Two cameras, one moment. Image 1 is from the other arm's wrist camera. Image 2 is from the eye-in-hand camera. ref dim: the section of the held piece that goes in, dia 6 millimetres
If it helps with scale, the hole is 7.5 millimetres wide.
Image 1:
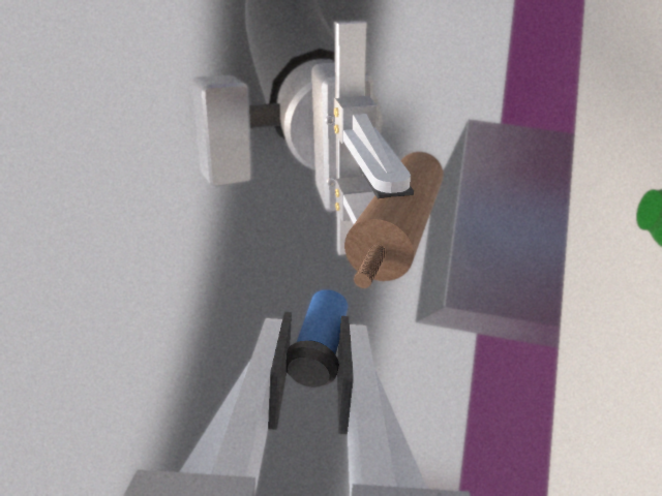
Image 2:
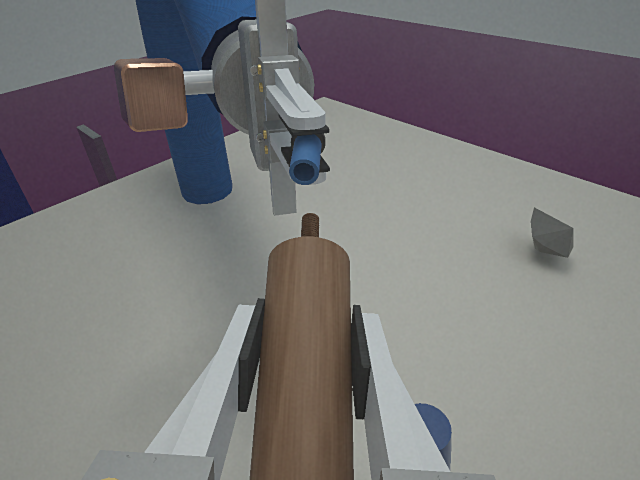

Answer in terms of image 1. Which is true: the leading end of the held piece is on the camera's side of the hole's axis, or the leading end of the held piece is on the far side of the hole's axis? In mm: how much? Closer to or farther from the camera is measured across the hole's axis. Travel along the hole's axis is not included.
Far side, 2 mm

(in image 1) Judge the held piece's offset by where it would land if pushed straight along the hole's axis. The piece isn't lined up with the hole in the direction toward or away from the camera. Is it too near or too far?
Too far

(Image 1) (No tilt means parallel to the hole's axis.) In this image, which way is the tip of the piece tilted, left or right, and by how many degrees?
Left, 9 degrees

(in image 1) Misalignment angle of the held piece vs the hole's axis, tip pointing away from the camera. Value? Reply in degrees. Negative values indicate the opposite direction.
-1

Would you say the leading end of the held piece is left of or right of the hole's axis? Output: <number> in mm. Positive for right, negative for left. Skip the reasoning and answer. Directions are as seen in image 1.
8

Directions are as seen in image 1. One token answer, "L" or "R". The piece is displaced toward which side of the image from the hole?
R
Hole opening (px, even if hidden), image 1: (329, 304)
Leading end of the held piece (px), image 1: (362, 281)
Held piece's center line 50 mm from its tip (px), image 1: (398, 213)
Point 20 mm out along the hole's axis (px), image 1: (342, 264)
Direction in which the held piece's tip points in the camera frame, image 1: [-0.35, 0.49, -0.80]
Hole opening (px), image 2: (304, 172)
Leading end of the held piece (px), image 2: (310, 218)
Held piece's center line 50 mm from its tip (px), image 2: (305, 355)
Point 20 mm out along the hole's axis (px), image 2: (299, 205)
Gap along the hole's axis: 17 mm
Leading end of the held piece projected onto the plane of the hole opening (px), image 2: (313, 189)
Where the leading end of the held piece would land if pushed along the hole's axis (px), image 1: (353, 317)

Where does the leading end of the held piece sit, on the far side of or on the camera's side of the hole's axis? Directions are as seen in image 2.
Far side

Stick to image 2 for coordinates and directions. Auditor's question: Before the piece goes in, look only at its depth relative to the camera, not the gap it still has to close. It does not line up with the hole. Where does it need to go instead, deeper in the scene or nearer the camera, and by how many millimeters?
Nearer the camera, 7 mm

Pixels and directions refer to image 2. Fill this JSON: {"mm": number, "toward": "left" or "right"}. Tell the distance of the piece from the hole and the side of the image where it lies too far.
{"mm": 4, "toward": "right"}

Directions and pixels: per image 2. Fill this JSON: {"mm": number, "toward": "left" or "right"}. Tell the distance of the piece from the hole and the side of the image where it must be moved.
{"mm": 4, "toward": "left"}

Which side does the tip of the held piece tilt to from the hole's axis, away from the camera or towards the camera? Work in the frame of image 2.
Towards

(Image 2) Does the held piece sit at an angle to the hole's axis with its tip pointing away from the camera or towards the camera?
Towards
